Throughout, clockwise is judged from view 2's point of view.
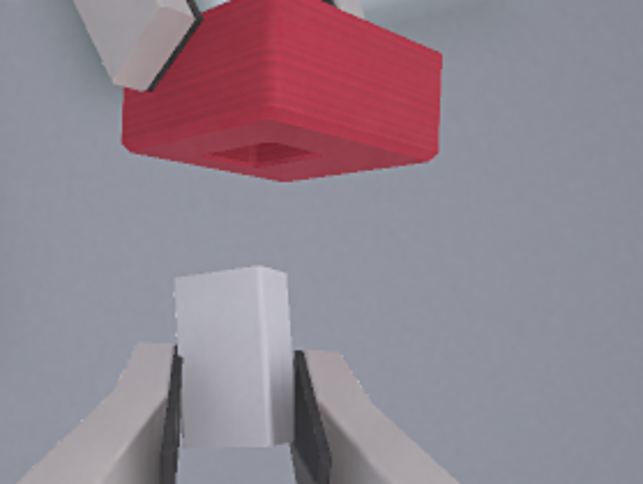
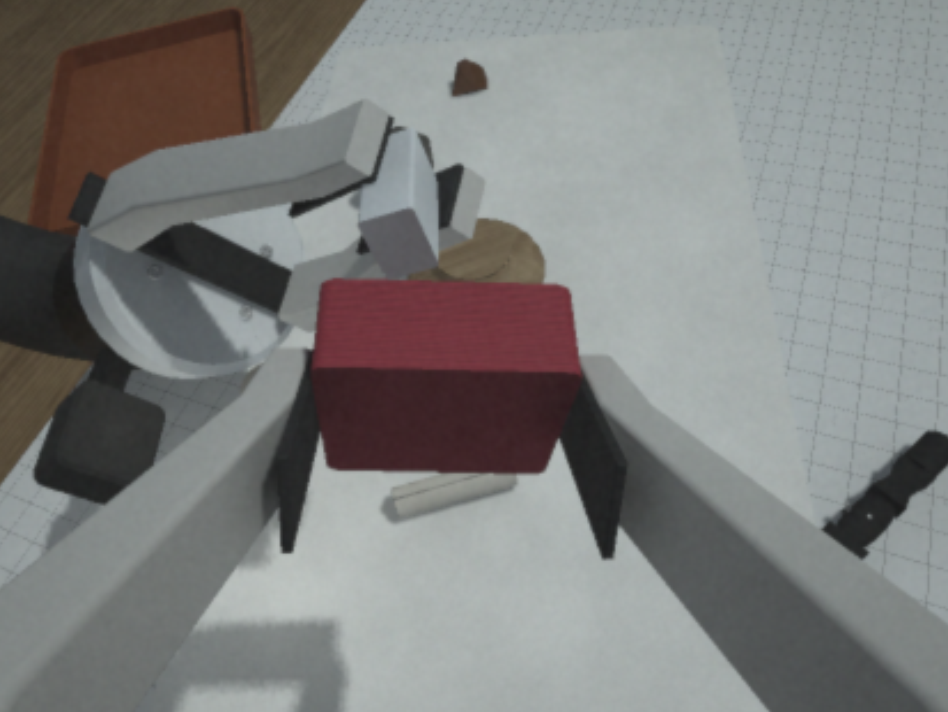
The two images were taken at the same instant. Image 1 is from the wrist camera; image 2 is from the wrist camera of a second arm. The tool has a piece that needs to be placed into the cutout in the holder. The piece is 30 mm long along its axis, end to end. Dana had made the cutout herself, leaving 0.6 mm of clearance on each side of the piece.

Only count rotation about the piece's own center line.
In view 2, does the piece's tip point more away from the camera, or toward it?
Toward
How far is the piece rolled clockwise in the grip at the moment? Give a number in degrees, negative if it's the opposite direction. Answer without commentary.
29
